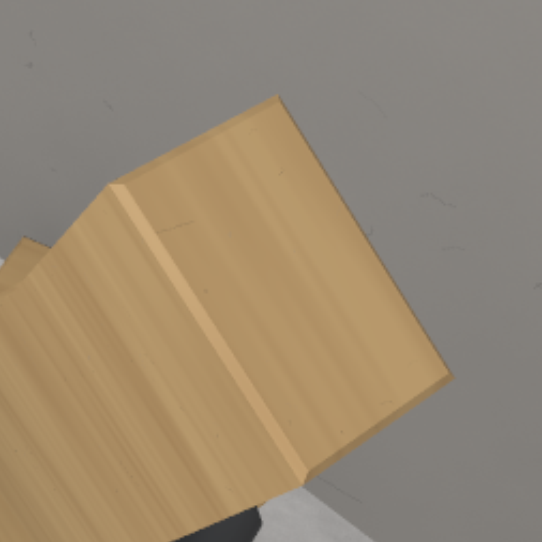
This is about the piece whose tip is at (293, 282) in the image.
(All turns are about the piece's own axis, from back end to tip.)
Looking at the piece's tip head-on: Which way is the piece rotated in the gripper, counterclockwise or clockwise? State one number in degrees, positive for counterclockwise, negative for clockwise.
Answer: -22
